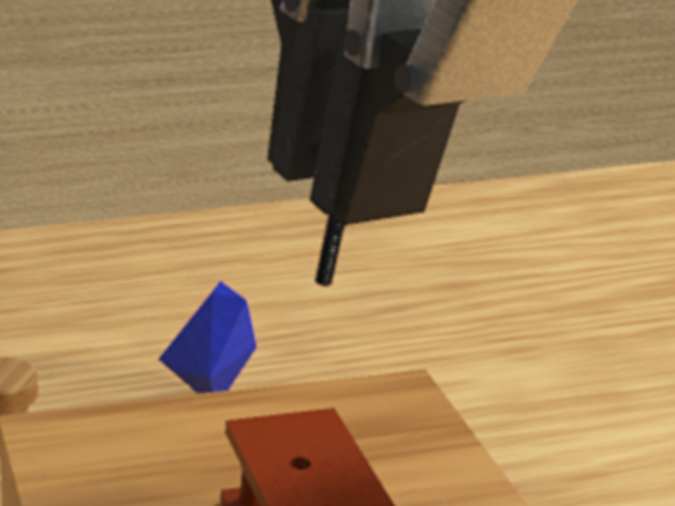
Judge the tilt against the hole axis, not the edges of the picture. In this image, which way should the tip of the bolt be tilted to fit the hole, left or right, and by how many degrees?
Right, 5 degrees
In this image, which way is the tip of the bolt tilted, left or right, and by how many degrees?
Left, 5 degrees
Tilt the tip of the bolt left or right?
Right
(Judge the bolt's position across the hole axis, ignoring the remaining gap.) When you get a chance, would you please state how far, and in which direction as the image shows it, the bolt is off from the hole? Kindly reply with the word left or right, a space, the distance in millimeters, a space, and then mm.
right 0.6 mm
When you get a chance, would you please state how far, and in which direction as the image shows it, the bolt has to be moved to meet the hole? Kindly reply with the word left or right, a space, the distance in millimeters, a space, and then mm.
left 0.6 mm
